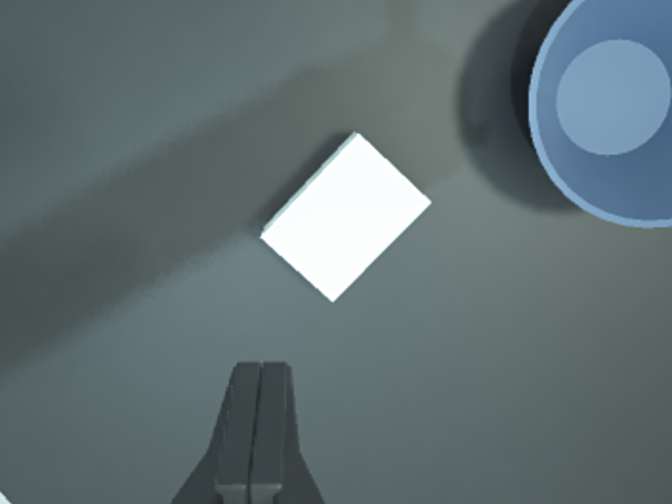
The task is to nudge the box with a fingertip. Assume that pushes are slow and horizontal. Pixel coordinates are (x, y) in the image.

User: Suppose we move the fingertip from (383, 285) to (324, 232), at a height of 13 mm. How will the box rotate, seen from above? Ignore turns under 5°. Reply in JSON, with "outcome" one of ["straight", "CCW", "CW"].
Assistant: {"outcome": "CW"}
